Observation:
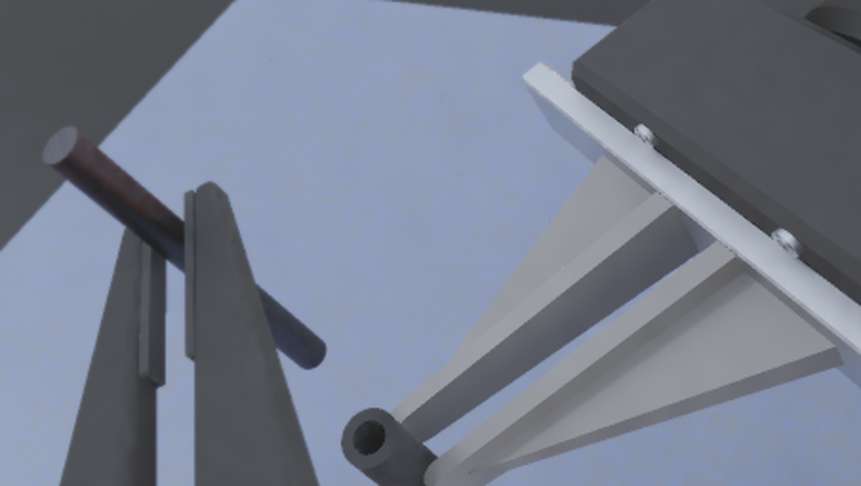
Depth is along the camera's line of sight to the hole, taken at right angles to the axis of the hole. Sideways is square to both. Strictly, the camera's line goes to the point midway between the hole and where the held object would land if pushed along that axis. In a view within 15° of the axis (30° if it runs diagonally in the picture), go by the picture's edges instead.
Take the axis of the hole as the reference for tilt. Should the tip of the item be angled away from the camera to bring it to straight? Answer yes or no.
no

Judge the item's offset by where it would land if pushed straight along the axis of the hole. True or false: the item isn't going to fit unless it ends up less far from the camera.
True

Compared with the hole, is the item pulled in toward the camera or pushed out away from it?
Pushed out

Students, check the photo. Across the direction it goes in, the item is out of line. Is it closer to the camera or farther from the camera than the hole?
Farther

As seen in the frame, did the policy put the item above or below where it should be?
Above

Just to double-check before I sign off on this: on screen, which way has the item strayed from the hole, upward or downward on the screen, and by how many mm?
Upward, 4.7 mm

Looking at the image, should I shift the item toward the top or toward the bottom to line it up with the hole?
Shift it toward the bottom of the image.
